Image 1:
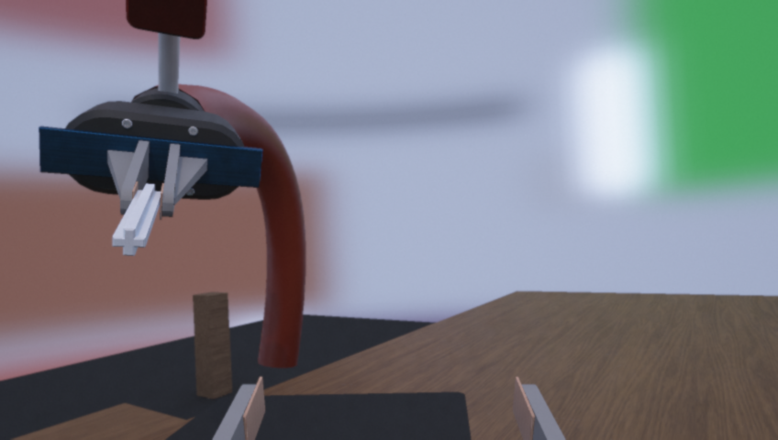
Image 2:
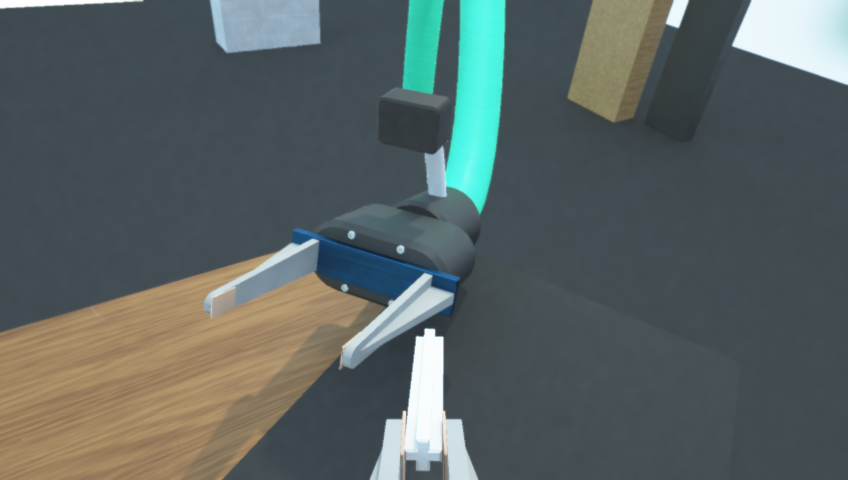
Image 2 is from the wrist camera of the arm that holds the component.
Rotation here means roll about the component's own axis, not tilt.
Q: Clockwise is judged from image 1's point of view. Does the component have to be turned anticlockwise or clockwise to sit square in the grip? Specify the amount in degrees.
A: 0.0°
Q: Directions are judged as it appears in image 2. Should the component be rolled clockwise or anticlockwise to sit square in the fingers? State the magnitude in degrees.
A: 0.0°
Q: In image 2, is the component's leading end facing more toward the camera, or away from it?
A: away
